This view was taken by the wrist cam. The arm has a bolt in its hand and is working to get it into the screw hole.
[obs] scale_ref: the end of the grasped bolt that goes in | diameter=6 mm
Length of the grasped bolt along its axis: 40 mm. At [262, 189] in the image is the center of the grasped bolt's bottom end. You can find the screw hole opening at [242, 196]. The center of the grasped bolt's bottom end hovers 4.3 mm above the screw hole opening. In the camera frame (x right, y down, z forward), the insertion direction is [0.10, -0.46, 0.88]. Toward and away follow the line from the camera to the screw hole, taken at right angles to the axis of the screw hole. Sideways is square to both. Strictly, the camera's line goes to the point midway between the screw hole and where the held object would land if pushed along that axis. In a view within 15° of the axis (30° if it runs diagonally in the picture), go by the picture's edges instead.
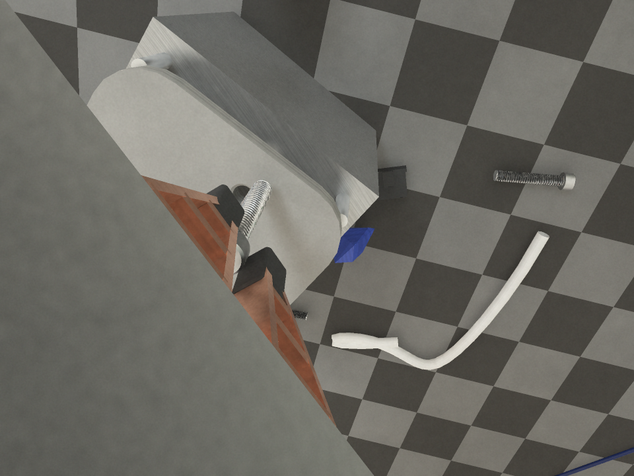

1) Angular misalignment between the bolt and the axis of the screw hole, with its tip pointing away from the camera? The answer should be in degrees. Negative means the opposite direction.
0
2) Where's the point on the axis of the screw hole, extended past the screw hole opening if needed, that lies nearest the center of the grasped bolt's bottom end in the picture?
[238, 201]
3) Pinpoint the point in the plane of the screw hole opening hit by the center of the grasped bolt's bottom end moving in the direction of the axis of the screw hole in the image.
[265, 183]
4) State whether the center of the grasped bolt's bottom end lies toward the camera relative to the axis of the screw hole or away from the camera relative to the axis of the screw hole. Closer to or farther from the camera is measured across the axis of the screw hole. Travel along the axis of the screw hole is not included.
Toward
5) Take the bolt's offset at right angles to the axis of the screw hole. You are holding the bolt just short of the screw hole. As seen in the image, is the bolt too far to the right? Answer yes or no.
Yes
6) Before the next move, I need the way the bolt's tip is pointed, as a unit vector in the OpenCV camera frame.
[0.10, -0.46, 0.88]
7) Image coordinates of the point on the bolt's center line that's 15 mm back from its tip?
[250, 210]
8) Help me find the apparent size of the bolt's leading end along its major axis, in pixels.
20
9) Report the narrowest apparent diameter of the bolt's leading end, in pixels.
18
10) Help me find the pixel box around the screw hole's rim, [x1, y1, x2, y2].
[232, 186, 252, 206]
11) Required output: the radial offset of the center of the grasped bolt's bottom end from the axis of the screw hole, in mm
8.5
